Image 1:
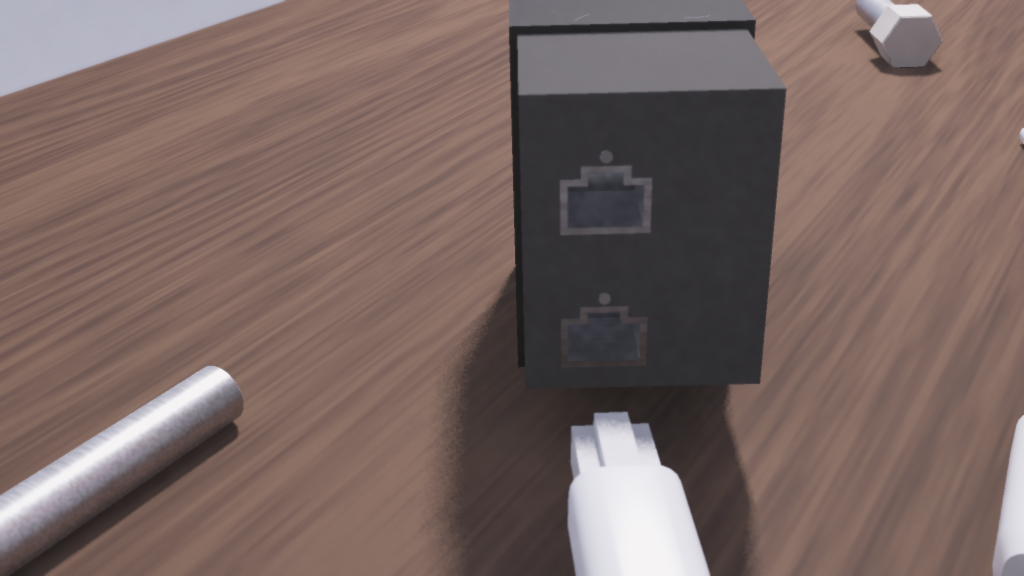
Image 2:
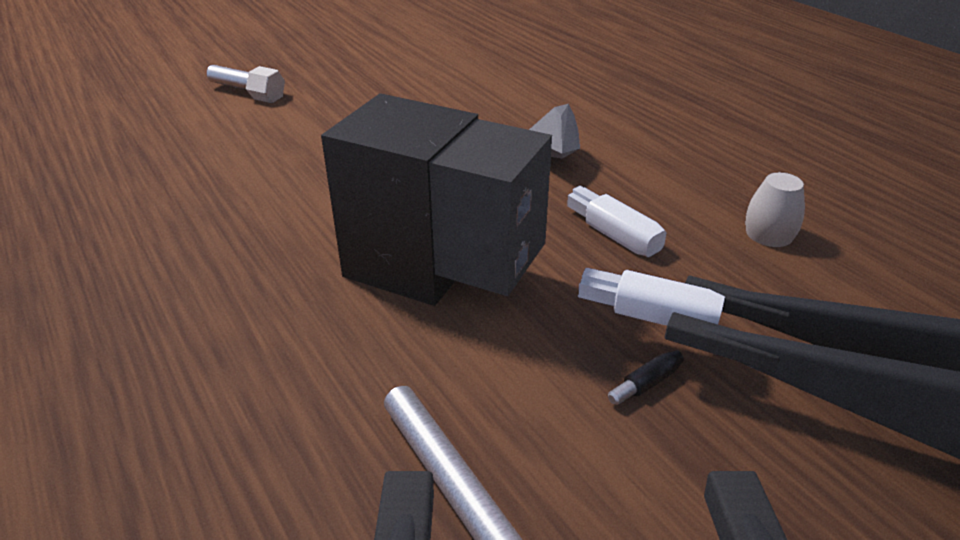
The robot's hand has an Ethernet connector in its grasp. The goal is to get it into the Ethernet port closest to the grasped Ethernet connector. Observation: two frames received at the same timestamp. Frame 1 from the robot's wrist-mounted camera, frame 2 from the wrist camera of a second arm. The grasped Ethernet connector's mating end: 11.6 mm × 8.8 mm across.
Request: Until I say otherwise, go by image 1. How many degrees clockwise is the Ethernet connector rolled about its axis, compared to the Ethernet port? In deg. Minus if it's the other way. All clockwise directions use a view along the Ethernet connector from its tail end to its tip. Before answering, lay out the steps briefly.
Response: Across its tip, its midline runs from (571, 443) to (646, 440)
Matched to the Ethernet port, that would run from (571, 444) to (646, 439)
So it's rolled about 1° clockwise
So: 1
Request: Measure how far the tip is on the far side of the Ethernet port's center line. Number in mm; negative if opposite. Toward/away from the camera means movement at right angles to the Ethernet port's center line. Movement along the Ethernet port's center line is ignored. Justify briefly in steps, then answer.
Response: Image 1: tip at (608, 441), Ethernet port at (603, 342)
Image 2: tip at (582, 282), Ethernet port at (521, 260)
Let g be the gap along the axis, d the offset away from image 1's camera, and s the offset to the right in image 1
s ≈ -1.3 mm
In image 1 it looks 15.1 mm out along the axis: 0.52 g + 0.86 d + 0.01 s = 15.1
In image 2 it looks 25.8 mm out along the axis: 0.95 g + 0.21 d + 0.21 s = 25.8
Solving: g = 27.2 mm, d = 1.1 mm
So: 1.1
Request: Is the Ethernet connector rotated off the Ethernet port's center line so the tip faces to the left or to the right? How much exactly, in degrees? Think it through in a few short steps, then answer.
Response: Tip at (608, 441)
20 mm back along its center line: (629, 527)
If it were straight, that would be at (619, 527)
The difference has a component of 9.2 px to the right
At about 7.33 px/mm, that's 9.2 / 7.33 = 1.3 mm
Its tail end leans asin(1.3 / 20) = 4° that way, so its tip points to the left
So: 4° left
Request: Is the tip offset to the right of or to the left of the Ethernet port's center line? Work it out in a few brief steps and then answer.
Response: Tip at (608, 441), Ethernet port at (603, 342)
Gap along the axis ≈ 27.0 mm
Pushed straight in, it lands at (597, 350)
Its miss has a component of 7.5 px to the left
Scale that way ≈ 5.81 px/mm
Offset = 7.5 / 5.81 = 1.3 mm
So: Left
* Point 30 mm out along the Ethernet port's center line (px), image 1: (618, 445)
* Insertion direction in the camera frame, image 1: [0.00, -0.47, 0.88]
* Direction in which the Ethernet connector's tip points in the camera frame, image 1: [-0.06, -0.47, 0.88]
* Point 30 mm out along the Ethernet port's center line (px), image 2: (590, 279)
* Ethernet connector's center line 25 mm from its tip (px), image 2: (644, 297)
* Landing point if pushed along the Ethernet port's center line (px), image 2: (520, 264)
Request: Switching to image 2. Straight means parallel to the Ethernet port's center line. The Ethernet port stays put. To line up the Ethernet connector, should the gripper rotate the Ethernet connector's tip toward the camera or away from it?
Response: Rotate the tip 3° away from the camera.
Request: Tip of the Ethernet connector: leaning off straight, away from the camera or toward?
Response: Toward
